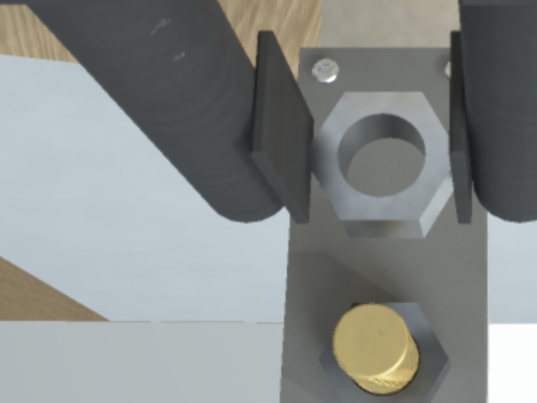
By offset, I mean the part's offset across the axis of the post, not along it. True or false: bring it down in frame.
True
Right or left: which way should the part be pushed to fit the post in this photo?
It should be pushed to the left.
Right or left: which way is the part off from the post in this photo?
It's off to the right.
